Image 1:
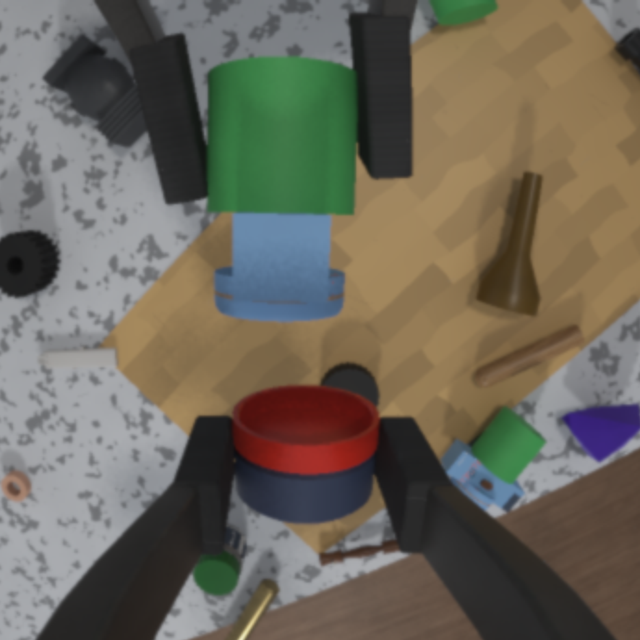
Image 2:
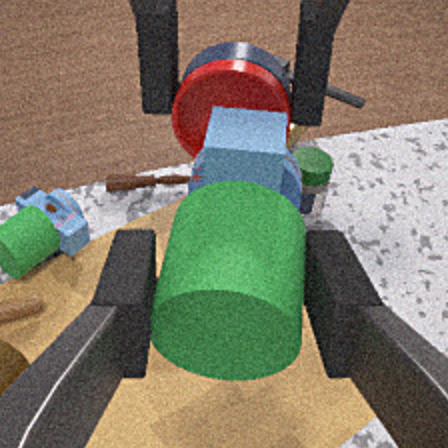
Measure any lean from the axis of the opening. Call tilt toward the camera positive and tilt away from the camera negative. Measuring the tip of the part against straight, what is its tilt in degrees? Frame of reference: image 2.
+3°
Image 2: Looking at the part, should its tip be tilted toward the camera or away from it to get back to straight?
away
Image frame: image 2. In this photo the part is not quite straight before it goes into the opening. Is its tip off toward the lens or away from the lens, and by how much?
Toward the lens, 3°
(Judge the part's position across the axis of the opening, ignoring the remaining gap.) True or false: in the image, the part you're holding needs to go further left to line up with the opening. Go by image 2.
True
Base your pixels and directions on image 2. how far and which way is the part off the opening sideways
7.3 mm right
